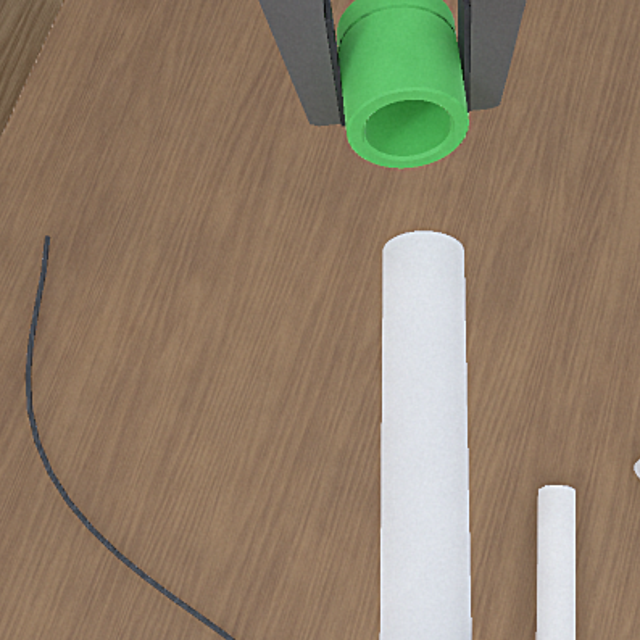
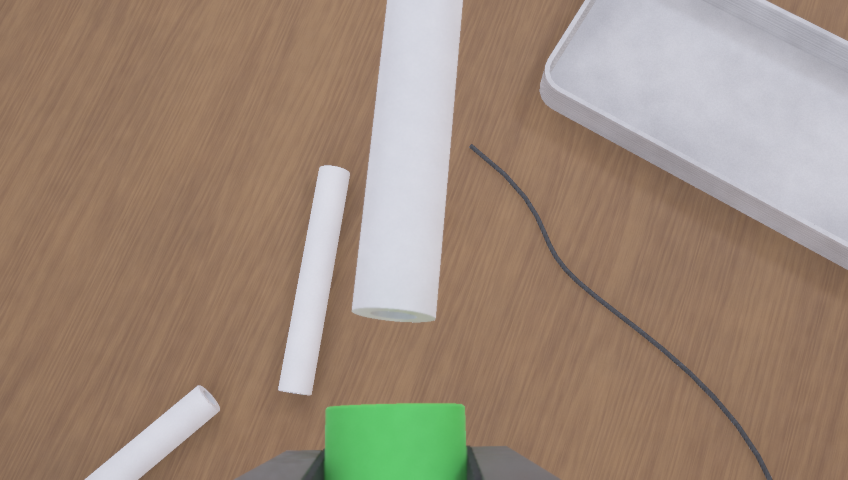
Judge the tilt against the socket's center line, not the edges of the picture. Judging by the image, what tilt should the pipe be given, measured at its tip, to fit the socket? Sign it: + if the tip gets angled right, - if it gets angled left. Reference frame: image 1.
-6°
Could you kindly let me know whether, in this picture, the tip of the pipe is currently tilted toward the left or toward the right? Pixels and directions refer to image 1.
The tip is tilted toward the right.
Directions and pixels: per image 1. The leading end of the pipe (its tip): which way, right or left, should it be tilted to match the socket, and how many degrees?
Left, 6°
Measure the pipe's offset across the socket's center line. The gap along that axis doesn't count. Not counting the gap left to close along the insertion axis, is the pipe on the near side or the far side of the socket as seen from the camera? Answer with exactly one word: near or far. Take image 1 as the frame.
far
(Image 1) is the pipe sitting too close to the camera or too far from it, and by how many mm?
too far from the camera, 14.9 mm
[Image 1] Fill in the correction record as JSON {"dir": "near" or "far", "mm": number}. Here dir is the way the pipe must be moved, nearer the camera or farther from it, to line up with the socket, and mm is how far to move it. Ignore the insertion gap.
{"dir": "near", "mm": 14.9}
